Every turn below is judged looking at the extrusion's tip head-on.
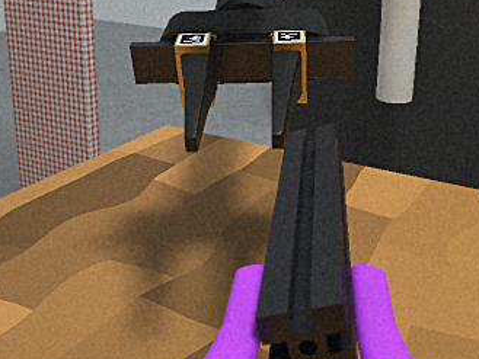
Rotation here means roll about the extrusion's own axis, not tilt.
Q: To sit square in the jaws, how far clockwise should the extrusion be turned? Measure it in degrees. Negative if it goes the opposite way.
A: -12
